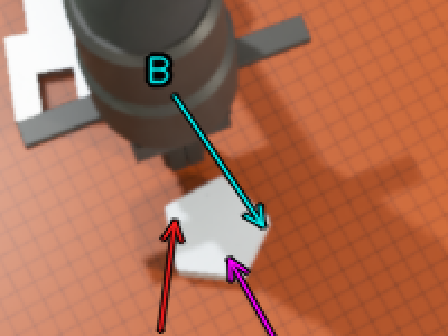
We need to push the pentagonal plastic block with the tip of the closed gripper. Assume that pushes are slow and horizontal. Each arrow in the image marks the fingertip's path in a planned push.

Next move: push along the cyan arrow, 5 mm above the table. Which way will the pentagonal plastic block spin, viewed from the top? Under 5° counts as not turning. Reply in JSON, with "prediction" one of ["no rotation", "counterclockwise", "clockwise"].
{"prediction": "clockwise"}

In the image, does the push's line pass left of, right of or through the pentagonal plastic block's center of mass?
Right of it

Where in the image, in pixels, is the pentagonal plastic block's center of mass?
(215, 232)

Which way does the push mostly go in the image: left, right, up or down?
down
